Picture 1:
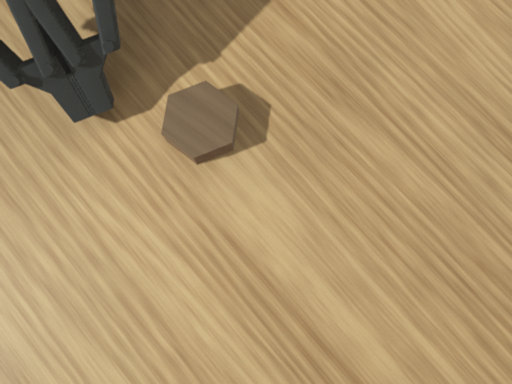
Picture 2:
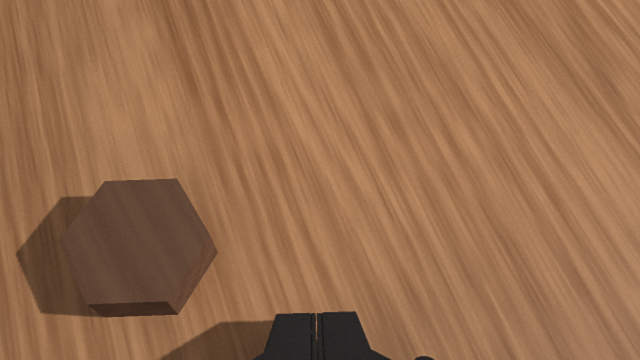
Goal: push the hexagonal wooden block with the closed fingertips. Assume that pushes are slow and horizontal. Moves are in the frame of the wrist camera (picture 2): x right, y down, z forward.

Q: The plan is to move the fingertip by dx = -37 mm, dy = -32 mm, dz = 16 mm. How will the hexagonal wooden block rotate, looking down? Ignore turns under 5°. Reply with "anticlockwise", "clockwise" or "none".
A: anticlockwise

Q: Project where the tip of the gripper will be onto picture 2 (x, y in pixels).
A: (180, 207)

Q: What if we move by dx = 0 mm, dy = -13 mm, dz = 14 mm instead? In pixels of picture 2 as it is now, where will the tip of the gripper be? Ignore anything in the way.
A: (317, 277)
